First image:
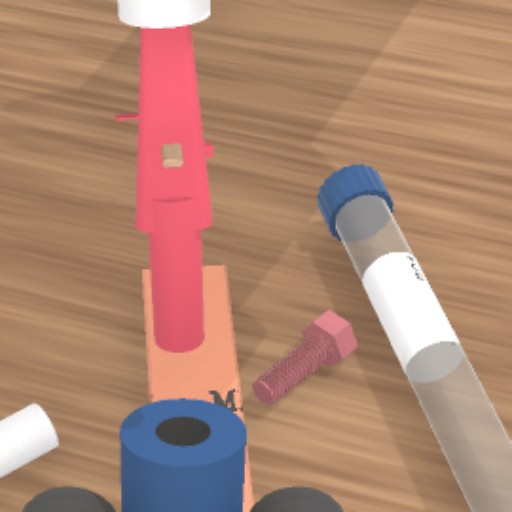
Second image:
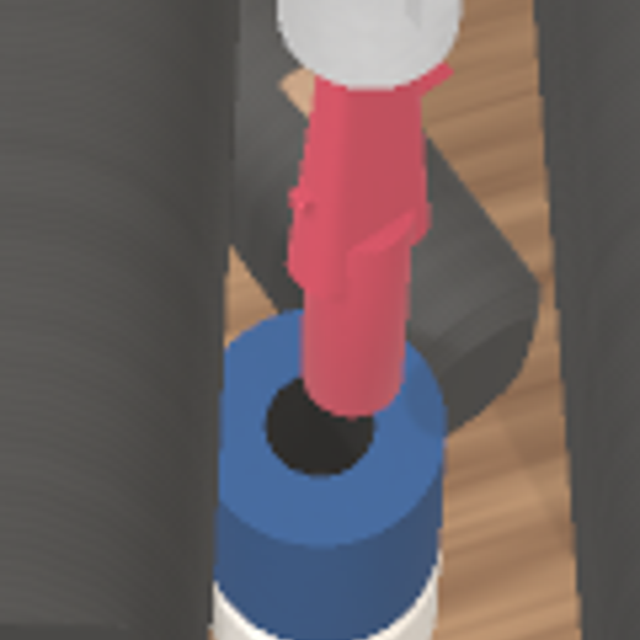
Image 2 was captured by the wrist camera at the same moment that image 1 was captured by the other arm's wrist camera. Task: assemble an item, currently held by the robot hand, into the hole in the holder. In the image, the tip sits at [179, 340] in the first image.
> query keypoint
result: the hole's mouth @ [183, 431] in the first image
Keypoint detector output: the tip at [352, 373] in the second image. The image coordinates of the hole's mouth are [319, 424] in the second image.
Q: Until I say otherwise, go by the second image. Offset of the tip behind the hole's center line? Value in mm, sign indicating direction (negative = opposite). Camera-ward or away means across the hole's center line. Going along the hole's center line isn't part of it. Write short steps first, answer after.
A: The second image: tip at [352, 373], hole at [319, 424]
The first image: tip at [179, 340], hole at [183, 431]
Let g be the gap along the axis, d the offset away from the second image's camera, and s the offset to the right in the second image
s ≈ 1.6 mm
In the second image it looks 2.3 mm out along the axis: 0.41 g + 0.91 d - 0.01 s = 2.3
In the first image it looks 8.6 mm out along the axis: 0.85 g - 0.44 d + 0.3 s = 8.6
Solving: g = 8.8 mm, d = -1.4 mm
Answer: -1.4
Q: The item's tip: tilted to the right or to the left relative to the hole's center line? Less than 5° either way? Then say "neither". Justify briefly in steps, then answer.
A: Tip at [352, 373]
20 mm back along its center line: [362, 144]
If it were straight, that would be at [352, 167]
The difference has a component of 10.3 px to the right
At about 23.49 px/mm, that's 10.3 / 23.49 = 0.4 mm
Its back end leans asin(0.4 / 20) = 1° that way, so its tip points to the left
Answer: neither
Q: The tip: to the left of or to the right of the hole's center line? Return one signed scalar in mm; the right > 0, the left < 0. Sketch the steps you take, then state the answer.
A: Tip at [352, 373], hole at [319, 424]
Gap along the axis ≈ 8.9 mm
Pushed straight in, it lands at [351, 452]
Its miss has a component of 31.7 px to the right
Scale that way ≈ 20.33 px/mm
Offset = 31.7 / 20.33 = 1.6 mm
Answer: 1.6
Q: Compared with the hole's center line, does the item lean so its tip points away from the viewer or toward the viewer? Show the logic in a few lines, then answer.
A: If it were straight, the item would be seen about 25° from end-on
It's seen about 28° from end-on
Its back end leans 28 - 25 = 3° away from the viewer, so its tip points toward the viewer
Answer: toward
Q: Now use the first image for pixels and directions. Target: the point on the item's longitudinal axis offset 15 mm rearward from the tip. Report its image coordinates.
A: [172, 191]
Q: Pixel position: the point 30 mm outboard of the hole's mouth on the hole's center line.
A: [187, 128]
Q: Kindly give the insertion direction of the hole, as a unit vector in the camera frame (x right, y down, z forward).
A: [0.00, 0.82, 0.57]
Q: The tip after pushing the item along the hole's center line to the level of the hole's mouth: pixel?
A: [178, 419]
